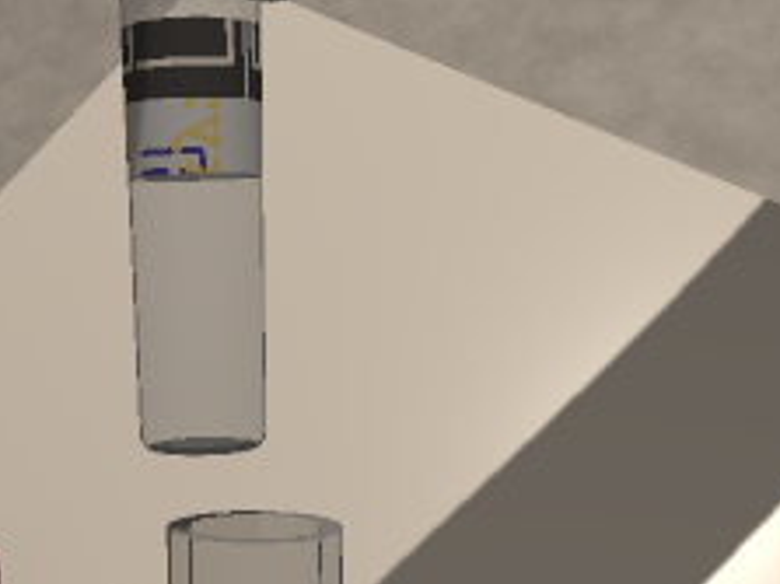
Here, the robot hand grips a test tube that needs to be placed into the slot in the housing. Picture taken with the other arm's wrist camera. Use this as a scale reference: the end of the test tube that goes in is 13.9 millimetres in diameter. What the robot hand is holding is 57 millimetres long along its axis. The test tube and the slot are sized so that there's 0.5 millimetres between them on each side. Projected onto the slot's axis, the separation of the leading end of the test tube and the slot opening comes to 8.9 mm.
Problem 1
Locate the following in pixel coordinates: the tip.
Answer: [203, 445]
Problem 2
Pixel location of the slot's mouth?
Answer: [255, 525]
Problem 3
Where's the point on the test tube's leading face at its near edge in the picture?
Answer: [202, 455]
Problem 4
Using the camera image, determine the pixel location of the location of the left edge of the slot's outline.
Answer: [188, 526]
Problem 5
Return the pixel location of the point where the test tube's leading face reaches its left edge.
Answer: [147, 447]
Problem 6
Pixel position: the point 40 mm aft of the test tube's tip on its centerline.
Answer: [191, 49]
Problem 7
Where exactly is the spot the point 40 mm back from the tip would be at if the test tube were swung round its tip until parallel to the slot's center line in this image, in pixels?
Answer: [201, 52]
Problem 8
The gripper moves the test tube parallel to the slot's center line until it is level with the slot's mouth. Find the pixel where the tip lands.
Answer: [204, 525]
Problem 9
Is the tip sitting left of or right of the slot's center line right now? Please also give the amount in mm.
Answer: left, 6 mm
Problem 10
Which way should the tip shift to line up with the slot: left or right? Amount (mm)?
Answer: right, 6 mm
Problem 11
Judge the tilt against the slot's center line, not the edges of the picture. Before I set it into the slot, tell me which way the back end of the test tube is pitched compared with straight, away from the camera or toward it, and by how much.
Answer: Toward the camera by 3°
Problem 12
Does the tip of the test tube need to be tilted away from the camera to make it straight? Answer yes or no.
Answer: no
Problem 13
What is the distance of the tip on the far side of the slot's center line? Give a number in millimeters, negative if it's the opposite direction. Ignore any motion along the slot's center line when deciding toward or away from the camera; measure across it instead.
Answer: 0
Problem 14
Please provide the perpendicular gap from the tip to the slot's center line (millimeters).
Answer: 6 mm
